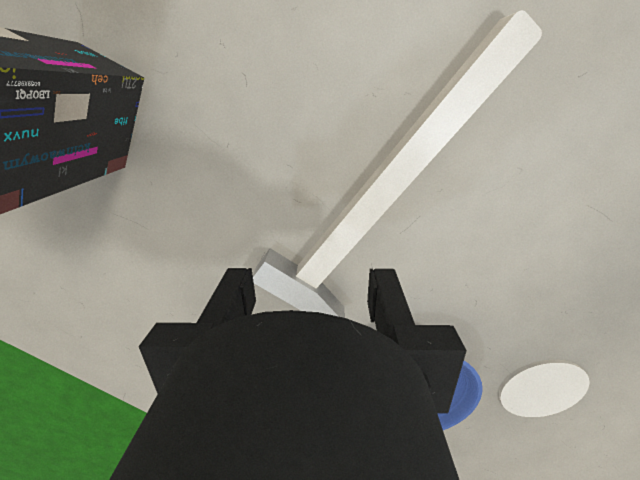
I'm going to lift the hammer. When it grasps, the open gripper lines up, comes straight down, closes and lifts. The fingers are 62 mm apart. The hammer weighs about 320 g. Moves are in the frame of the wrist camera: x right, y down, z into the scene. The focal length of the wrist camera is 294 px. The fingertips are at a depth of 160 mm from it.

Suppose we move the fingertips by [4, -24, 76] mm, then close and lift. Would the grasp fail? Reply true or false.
true
